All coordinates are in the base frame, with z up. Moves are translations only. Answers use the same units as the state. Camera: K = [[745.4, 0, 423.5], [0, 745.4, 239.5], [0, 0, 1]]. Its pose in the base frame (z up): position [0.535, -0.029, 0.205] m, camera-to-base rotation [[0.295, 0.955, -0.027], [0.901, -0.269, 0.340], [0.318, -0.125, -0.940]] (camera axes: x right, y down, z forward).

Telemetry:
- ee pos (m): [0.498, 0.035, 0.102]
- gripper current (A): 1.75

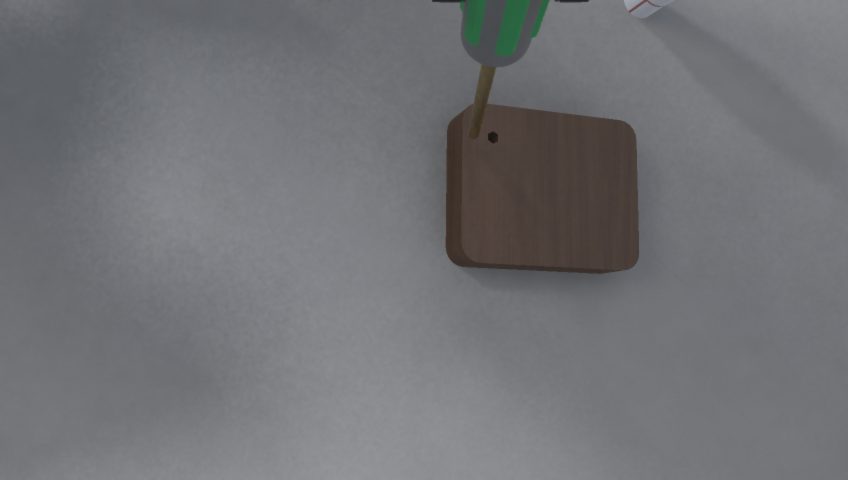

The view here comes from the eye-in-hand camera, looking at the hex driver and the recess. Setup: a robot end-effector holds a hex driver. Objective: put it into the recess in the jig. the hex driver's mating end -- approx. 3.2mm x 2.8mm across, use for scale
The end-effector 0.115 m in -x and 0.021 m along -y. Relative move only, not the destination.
[-0.115, -0.021, 0.000]

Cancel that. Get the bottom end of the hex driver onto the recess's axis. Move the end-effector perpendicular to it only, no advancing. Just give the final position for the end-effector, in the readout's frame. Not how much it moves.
[0.499, 0.044, 0.102]

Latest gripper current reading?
1.75 A
